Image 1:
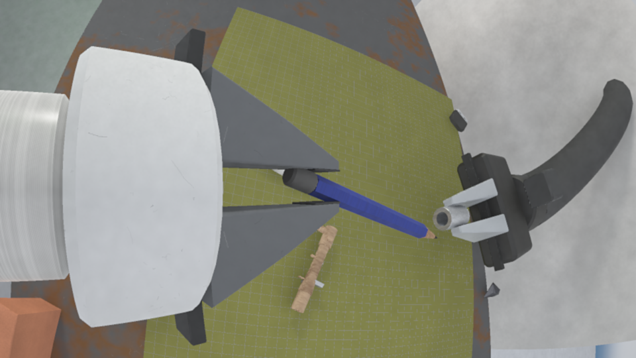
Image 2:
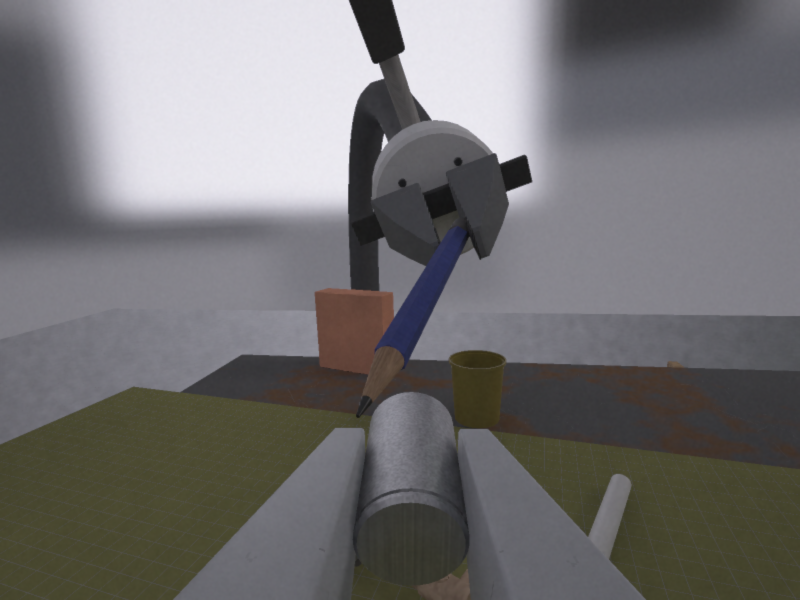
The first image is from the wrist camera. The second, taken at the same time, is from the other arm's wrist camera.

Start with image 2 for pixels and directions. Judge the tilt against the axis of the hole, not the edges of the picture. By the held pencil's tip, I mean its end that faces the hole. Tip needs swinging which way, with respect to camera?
Toward the camera.
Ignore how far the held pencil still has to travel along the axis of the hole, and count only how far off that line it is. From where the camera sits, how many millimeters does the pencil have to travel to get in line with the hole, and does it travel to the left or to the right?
12.4 mm, to the right
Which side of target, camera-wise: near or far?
Far.
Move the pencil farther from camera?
No
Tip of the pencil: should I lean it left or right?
Right.
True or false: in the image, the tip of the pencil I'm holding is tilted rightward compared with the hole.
False
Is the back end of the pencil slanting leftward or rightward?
It slants rightward.
